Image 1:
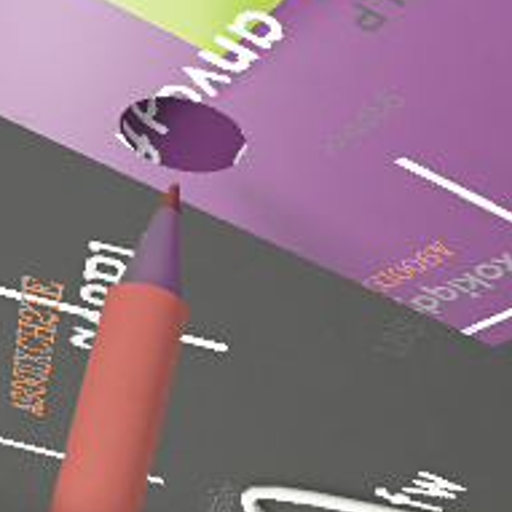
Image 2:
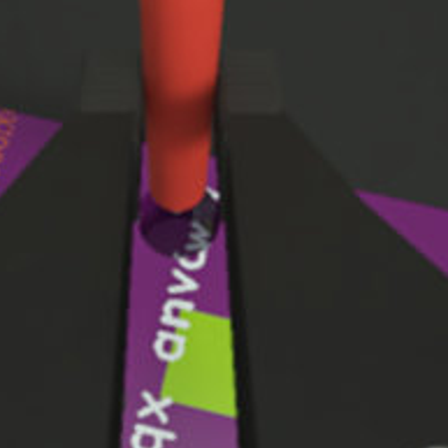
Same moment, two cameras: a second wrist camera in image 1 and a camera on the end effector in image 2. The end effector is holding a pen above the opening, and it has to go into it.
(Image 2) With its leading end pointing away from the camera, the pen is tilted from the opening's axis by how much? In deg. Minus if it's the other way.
0
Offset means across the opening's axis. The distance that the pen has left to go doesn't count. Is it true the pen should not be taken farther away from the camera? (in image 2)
No
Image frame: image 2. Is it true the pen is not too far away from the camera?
Yes
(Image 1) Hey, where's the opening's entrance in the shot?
[182, 136]
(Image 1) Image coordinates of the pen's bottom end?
[175, 185]
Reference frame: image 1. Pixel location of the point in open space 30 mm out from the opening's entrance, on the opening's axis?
[128, 354]
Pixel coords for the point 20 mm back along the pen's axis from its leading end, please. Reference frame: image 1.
[139, 332]
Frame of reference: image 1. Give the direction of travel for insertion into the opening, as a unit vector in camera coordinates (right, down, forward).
[0.24, -0.94, 0.25]
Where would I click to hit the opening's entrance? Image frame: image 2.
[178, 217]
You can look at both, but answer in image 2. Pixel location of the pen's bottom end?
[176, 211]
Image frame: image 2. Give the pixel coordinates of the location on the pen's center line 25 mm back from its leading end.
[177, 165]
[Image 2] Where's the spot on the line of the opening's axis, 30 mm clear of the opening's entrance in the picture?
[180, 163]
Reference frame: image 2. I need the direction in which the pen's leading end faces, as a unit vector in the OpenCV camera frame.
[0.00, 0.44, 0.90]
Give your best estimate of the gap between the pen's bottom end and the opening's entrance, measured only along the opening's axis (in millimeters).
7.4
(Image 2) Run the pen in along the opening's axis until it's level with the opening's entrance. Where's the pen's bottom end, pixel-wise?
[176, 223]
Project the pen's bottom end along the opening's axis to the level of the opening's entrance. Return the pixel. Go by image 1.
[188, 133]
